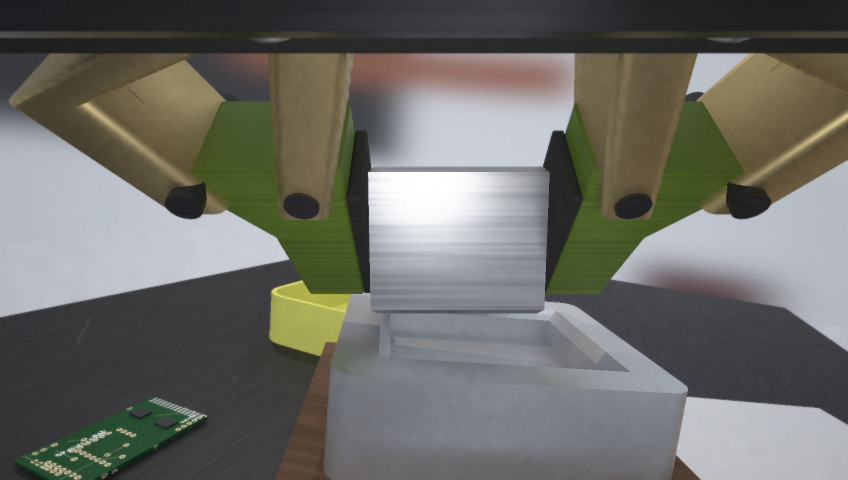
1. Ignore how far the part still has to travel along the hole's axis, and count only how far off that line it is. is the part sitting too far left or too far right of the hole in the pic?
too far left

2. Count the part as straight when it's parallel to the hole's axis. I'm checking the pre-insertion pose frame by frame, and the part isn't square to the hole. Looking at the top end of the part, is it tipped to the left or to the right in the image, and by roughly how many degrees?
To the left, about 5°

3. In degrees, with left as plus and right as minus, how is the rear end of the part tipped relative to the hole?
+5°

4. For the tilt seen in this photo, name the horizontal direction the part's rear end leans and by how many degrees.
Left, 5°

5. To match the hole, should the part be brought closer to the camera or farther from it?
Closer

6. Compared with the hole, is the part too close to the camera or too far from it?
Too far

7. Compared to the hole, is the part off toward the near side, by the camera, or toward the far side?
Toward the far side, 1 mm.
